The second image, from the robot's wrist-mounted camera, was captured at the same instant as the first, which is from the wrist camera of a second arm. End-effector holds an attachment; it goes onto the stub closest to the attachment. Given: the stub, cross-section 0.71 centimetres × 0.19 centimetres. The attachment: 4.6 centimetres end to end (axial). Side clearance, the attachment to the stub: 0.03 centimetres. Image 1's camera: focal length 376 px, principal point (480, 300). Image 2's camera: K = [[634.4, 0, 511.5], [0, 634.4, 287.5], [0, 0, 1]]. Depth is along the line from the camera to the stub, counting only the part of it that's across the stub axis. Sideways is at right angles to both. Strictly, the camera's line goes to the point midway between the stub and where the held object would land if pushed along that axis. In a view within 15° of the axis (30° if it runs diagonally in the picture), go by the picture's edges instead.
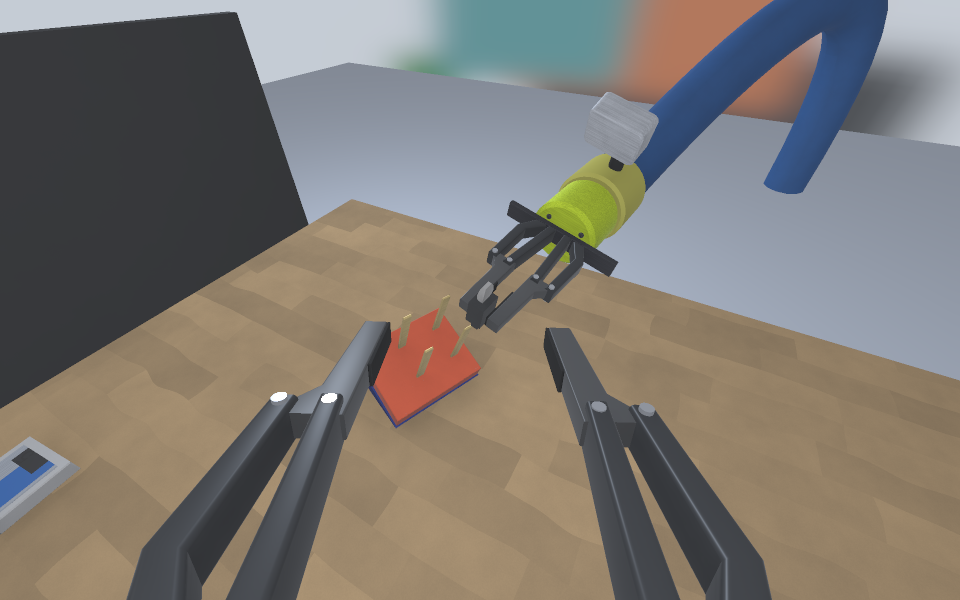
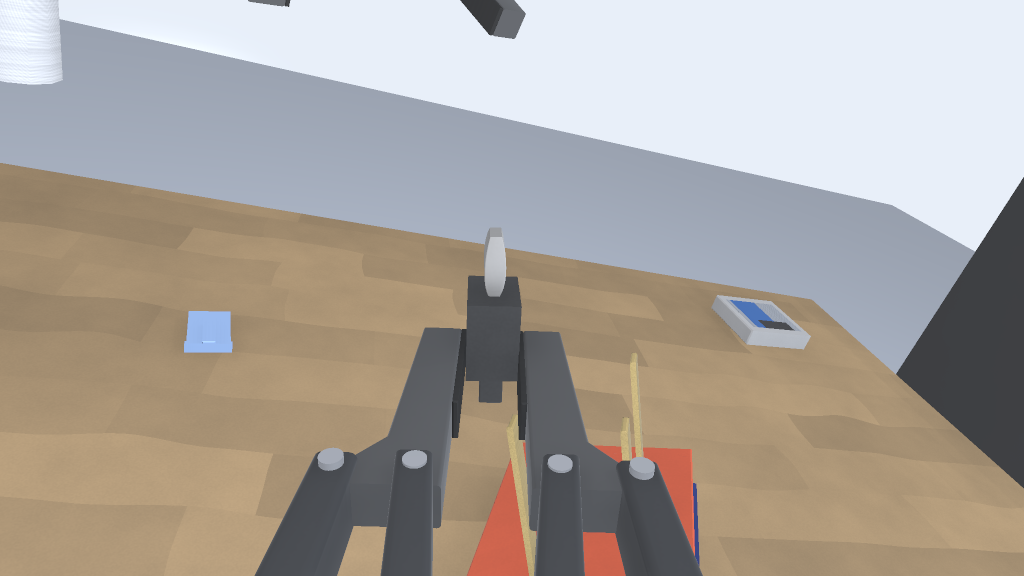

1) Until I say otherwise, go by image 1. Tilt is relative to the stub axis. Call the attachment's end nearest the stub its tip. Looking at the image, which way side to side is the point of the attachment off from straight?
Right
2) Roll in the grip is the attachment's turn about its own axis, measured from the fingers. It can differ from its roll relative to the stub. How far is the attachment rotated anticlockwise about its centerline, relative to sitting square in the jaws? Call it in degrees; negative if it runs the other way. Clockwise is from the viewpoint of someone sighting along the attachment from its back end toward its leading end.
+2.0
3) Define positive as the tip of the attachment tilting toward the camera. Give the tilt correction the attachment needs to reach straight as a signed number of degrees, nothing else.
-4.6
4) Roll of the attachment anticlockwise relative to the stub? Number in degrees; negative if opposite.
+16.2
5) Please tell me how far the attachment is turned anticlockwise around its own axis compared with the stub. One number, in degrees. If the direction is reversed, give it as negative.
+16.2
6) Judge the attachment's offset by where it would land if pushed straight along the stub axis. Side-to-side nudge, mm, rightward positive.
-5 mm
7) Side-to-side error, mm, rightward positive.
5 mm
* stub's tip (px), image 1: (468, 327)
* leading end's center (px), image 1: (478, 323)
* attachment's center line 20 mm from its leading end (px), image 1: (481, 307)
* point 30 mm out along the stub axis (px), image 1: (477, 310)
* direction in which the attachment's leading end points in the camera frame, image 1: [-0.14, 0.61, 0.78]
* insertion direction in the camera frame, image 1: [-0.25, 0.48, 0.84]
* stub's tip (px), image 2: (512, 420)
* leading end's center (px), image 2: (489, 391)
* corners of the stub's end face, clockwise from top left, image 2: (512, 413), (518, 413), (512, 428), (506, 428)
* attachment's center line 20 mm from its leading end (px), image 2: (492, 326)
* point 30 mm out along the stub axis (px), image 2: (497, 325)
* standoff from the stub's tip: 12 mm
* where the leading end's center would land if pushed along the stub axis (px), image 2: (495, 427)
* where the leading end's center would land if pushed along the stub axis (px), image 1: (474, 329)
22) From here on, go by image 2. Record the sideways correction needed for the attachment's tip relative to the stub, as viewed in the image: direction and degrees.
Right, 9.7°
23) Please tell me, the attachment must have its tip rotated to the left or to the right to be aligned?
To the right.
